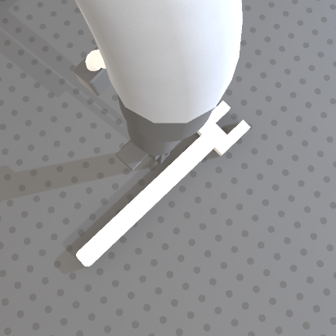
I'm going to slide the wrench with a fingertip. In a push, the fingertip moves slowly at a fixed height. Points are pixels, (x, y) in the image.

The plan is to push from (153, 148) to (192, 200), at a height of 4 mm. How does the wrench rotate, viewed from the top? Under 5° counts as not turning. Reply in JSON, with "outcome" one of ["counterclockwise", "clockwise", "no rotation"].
{"outcome": "clockwise"}
